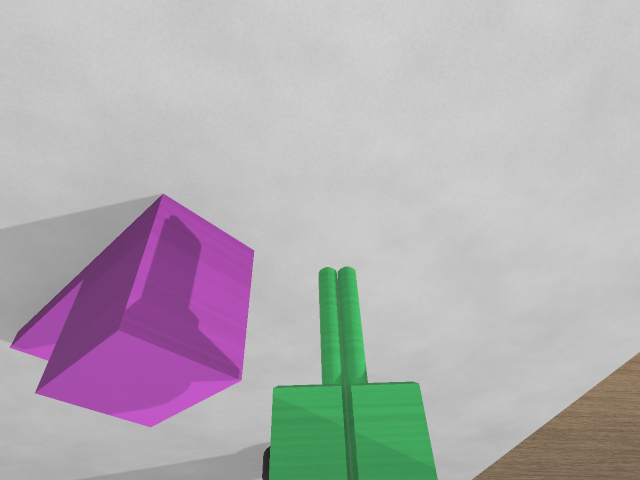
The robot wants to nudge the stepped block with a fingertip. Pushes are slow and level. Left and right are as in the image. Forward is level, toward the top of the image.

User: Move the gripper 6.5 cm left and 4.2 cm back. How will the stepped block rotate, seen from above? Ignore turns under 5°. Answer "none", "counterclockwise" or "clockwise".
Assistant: none

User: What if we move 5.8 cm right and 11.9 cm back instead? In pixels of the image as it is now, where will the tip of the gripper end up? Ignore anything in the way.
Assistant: (449, 428)

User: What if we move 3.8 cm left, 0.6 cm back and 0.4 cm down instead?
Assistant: (210, 281)

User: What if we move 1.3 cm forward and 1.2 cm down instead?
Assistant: (335, 217)

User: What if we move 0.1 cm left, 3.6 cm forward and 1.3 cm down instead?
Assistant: (332, 148)

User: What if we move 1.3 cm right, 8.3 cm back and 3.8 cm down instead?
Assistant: (354, 323)

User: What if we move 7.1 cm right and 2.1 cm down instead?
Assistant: (551, 223)

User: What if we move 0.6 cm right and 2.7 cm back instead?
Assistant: (352, 328)

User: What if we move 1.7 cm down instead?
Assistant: (333, 235)
